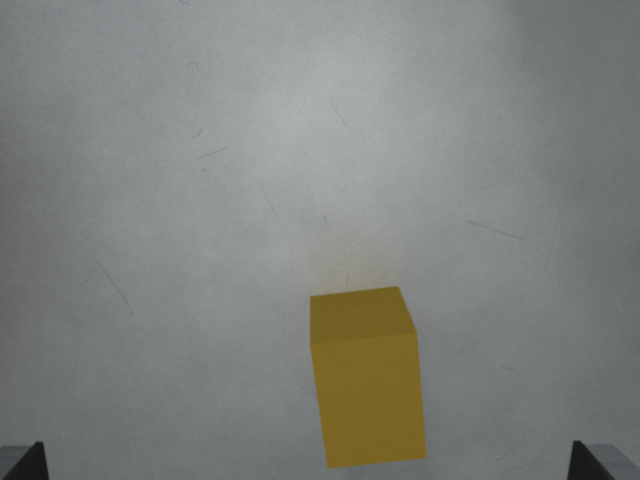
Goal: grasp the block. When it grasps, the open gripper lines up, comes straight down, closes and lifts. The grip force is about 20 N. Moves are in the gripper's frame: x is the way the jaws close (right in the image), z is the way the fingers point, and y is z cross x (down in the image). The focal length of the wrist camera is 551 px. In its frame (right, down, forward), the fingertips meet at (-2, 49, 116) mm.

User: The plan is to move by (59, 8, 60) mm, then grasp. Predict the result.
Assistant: A finger hits the block on the way in.

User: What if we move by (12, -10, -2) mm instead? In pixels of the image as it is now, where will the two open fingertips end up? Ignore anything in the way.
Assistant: (98, 438) and (637, 436)

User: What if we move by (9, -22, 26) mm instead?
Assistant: (124, 320) and (571, 321)
